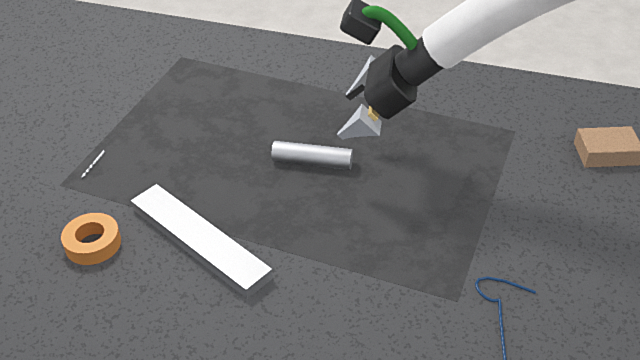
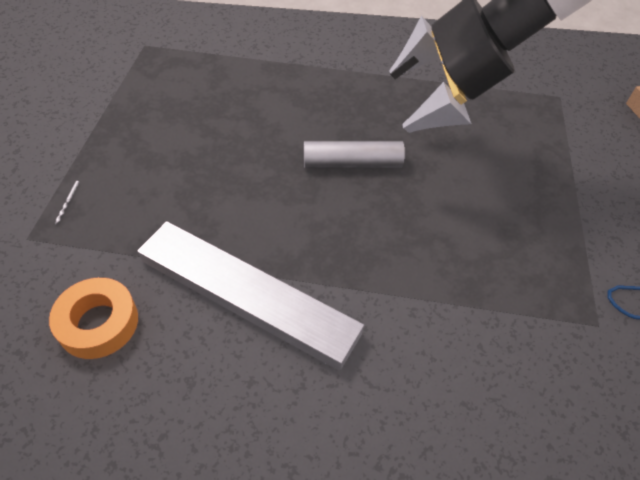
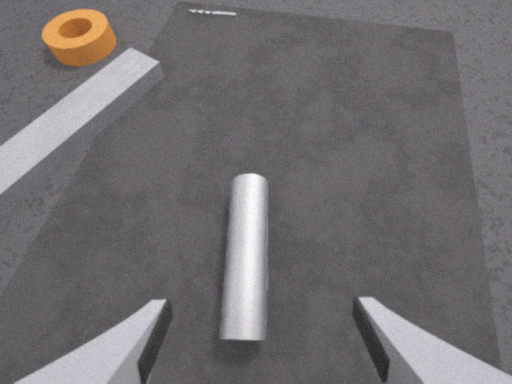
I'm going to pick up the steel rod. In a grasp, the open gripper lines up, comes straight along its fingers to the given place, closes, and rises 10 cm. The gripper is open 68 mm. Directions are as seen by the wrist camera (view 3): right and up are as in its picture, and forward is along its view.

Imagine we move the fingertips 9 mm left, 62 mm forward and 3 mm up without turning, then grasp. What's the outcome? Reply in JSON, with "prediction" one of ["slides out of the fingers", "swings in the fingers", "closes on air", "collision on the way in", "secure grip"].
{"prediction": "secure grip"}

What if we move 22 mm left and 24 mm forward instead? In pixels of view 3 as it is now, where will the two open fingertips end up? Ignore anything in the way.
(139, 286) and (285, 284)

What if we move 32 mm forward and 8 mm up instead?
(191, 265) and (330, 263)

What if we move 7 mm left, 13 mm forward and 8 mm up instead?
(165, 276) and (326, 274)

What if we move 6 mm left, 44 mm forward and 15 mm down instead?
(185, 301) and (313, 300)

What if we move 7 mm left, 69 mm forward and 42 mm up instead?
(192, 195) and (302, 193)

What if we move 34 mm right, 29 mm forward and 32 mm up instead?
(260, 216) and (402, 214)
